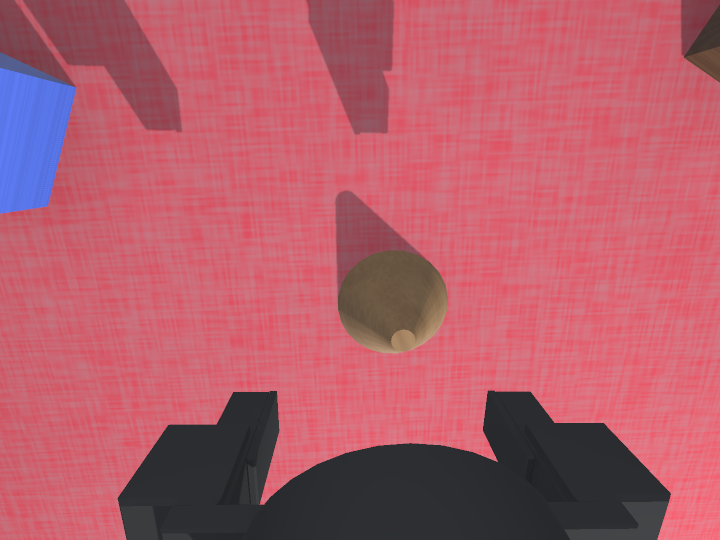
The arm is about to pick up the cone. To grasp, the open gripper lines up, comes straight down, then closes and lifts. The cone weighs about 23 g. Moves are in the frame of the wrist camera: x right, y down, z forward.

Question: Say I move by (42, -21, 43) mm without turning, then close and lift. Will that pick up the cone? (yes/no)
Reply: no

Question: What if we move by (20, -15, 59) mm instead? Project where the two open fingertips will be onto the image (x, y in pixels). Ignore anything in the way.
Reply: (347, 333) and (485, 333)

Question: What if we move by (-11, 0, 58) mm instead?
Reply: (280, 364) and (420, 364)
